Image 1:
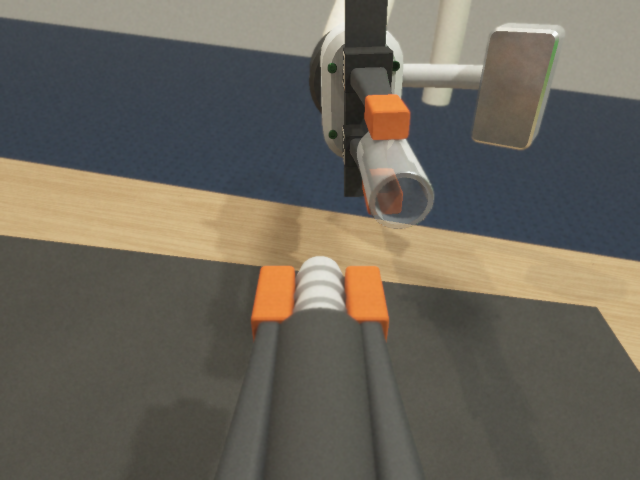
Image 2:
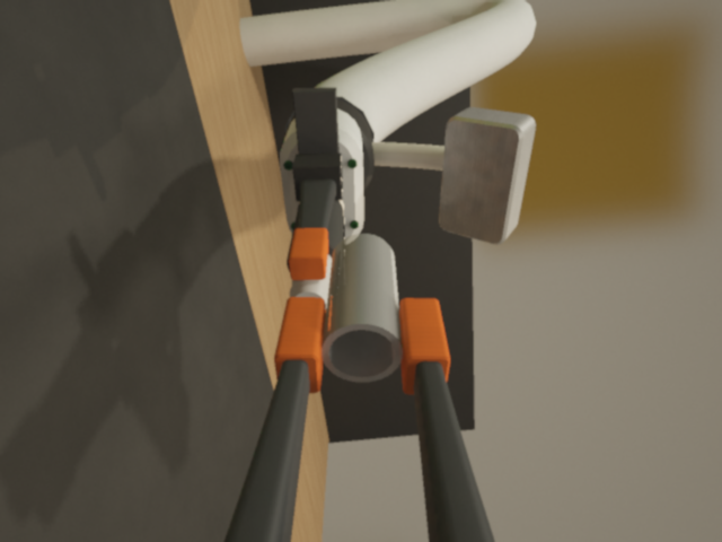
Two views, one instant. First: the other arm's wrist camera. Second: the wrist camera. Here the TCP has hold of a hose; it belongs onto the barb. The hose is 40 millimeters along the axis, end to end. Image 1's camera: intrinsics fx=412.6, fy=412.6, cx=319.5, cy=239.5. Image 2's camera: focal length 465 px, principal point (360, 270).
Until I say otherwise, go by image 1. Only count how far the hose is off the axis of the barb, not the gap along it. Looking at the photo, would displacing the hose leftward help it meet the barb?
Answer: Yes
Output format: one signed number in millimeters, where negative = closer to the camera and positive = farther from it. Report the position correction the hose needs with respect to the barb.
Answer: 14.9
